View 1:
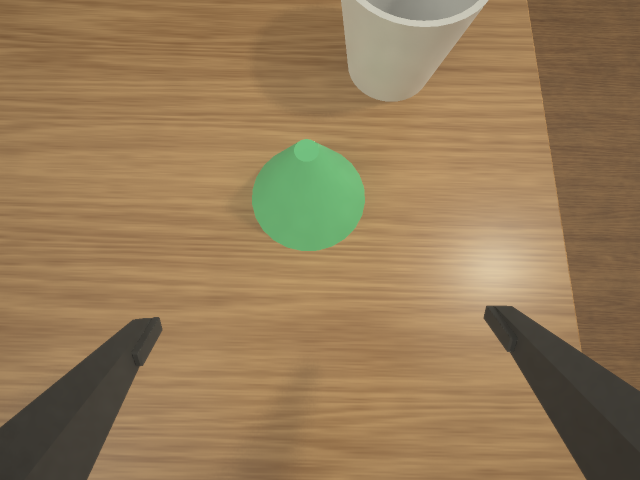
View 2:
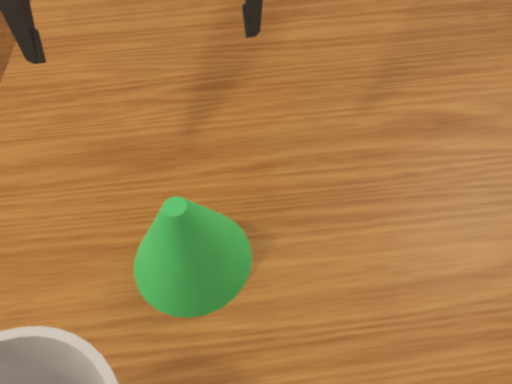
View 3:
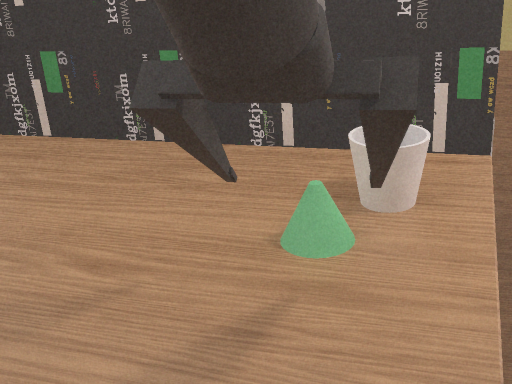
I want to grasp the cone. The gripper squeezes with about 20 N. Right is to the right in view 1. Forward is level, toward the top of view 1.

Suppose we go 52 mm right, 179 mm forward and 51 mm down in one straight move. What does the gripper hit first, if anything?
Nothing
